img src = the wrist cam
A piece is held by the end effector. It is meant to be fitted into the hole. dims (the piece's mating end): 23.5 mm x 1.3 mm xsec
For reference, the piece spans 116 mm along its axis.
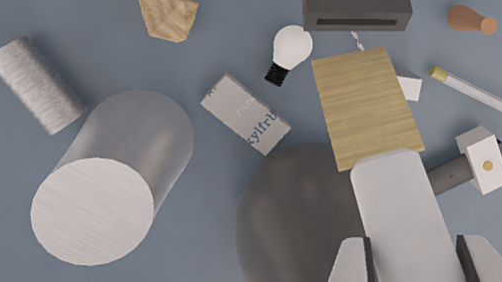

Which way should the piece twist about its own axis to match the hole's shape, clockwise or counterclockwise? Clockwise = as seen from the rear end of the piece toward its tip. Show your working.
Across its tip, its midline runs from (311, 61) to (383, 46)
Matched to the hole, that would run from (311, 58) to (383, 49)
So it's rolled about 7° counterclockwise
Answer: clockwise
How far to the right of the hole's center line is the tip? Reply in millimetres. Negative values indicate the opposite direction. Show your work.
Tip at (348, 53), hole at (357, 22)
Gap along the axis ≈ 9.7 mm
Pushed straight in, it lands at (345, 27)
Its miss has a component of 12.9 px left
Scale that way ≈ 3.16 px/mm
Offset = 12.9 / 3.16 = 4.1 mm
Answer: -4.1
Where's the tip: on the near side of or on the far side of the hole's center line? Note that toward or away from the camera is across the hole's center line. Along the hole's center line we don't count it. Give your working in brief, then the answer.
Tip at (348, 53), hole at (357, 22)
Gap along the axis ≈ 9.7 mm
Pushed straight in, it lands at (345, 27)
Its miss has a component of 3.7 px to the far side
Scale that way ≈ 1.68 px/mm
Offset = 3.7 / 1.68 = 2.2 mm
Answer: far side
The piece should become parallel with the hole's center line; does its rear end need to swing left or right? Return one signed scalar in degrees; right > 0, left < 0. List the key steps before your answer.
Tip at (348, 53)
50 mm back along its center line: (399, 213)
If it were straight, that would be at (366, 227)
The difference has a component of 34.7 px right
At about 4.05 px/mm, that's 34.7 / 4.05 = 8.6 mm
Its rear end leans asin(8.6 / 50) = 10° that way, so its tip points left
Answer: -10
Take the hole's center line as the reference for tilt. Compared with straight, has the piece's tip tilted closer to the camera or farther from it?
Farther from the camera.
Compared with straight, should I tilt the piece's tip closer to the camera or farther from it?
Closer to the camera.
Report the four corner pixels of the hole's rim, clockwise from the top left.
(317, 18), (398, 19), (396, 25), (316, 24)
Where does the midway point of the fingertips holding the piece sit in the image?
(413, 243)
